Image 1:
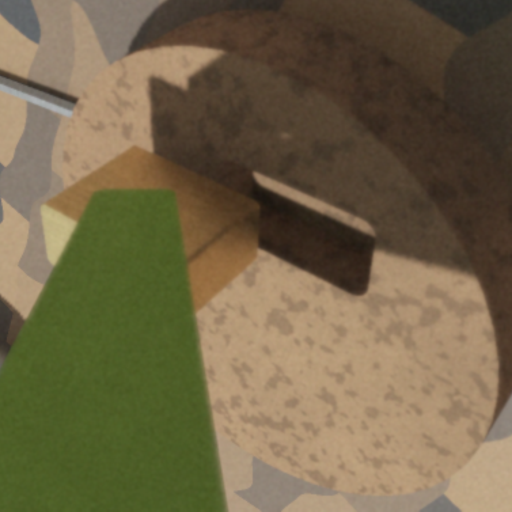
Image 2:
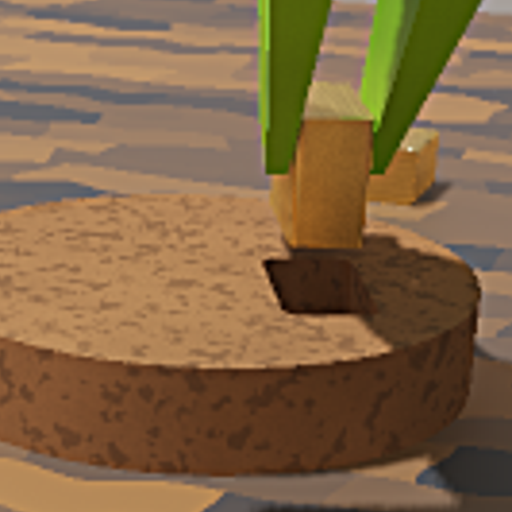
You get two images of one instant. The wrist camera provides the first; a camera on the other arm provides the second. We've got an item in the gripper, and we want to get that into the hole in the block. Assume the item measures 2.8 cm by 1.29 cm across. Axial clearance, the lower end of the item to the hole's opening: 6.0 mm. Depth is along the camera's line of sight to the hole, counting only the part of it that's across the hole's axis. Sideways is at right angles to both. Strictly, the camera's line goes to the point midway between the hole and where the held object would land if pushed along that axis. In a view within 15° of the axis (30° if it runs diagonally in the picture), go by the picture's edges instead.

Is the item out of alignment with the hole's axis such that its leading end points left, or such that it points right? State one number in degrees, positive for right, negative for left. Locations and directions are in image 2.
-1
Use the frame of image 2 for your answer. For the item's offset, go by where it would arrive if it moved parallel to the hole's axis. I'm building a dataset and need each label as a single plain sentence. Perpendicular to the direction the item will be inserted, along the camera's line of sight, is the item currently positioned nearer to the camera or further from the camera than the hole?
It is positioned further from the camera.
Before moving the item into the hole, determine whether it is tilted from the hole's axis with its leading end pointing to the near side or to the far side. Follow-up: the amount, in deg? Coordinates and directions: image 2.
0 degrees
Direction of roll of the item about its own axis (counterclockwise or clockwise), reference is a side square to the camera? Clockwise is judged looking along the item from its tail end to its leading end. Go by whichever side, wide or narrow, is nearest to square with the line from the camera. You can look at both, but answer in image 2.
counterclockwise
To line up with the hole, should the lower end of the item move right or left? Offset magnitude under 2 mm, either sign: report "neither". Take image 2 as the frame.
neither
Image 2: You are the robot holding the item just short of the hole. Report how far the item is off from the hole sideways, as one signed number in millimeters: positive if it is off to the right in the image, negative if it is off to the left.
-1.5 mm
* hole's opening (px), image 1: [290, 227]
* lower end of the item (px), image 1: [193, 201]
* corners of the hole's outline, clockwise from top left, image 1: [217, 155], [377, 226], [366, 301], [217, 227]
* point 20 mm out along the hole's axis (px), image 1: [219, 292]
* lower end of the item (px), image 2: [314, 224]
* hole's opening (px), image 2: [318, 286]
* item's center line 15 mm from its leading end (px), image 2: [321, 140]
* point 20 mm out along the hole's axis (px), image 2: [327, 170]
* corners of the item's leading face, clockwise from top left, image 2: [268, 202], [337, 203], [363, 248], [289, 247]
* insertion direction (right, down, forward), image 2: [-0.02, 0.89, 0.45]
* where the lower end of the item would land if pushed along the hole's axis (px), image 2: [312, 257]
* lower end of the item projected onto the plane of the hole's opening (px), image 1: [214, 185]
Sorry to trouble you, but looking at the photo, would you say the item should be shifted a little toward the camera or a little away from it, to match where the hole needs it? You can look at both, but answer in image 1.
toward
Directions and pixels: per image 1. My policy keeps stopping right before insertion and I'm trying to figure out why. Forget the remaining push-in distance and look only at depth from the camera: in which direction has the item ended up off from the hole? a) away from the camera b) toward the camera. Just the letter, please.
a
